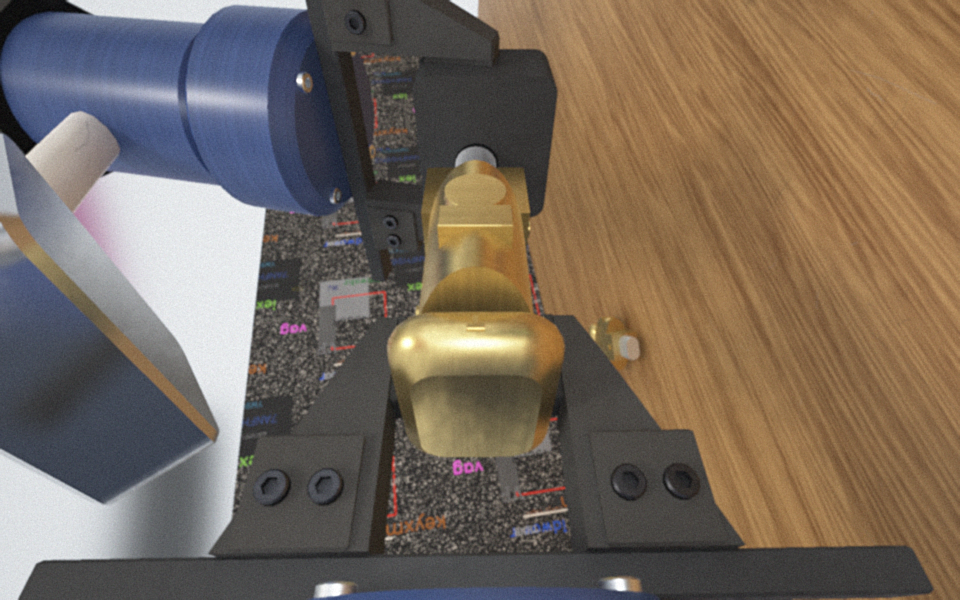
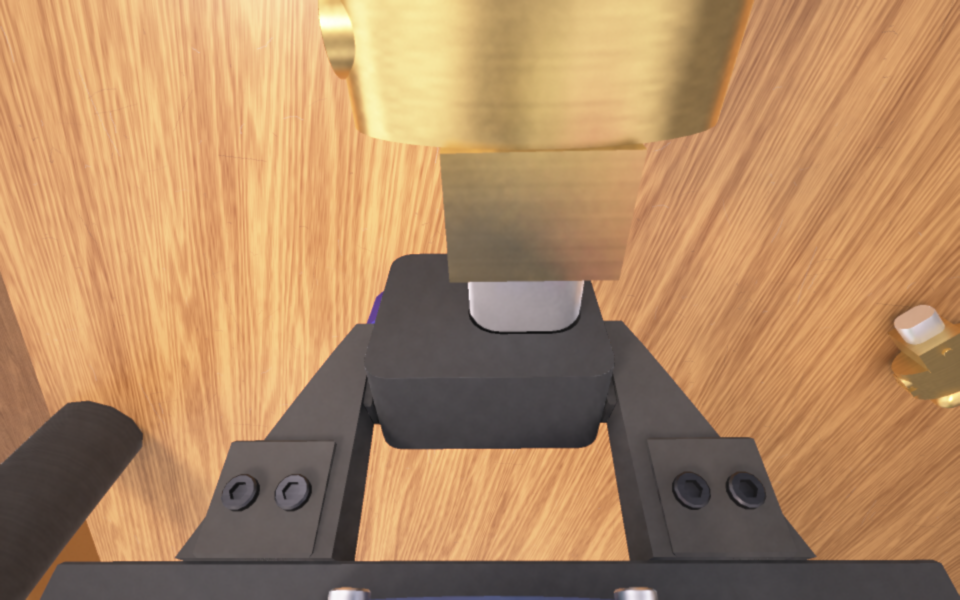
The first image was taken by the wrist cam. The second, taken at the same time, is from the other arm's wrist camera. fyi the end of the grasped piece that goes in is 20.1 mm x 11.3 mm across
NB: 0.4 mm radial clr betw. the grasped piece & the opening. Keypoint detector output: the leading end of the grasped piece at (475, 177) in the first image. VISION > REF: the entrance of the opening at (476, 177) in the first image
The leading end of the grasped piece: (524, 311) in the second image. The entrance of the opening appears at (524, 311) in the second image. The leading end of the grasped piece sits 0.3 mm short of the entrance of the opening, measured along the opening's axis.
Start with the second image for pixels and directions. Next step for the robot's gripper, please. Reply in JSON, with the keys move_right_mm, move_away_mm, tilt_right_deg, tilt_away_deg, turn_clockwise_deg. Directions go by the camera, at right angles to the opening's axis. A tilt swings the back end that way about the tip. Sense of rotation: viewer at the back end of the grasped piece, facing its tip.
{"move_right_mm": 0.0, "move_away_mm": 0.3, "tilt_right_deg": 0, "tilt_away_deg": 0, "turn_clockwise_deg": 0}
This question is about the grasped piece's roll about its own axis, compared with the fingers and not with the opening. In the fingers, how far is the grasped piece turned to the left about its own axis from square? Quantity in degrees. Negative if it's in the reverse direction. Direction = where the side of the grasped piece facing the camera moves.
0
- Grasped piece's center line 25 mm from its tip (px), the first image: (475, 231)
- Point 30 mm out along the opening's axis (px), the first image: (476, 243)
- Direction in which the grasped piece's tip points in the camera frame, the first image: [-0.01, -0.72, 0.69]
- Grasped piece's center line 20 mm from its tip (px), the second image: (529, 214)
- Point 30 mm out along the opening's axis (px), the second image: (532, 153)
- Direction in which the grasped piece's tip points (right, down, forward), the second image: [0.02, 0.78, 0.63]
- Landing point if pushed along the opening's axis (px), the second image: (523, 312)
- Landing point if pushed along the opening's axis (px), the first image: (475, 177)
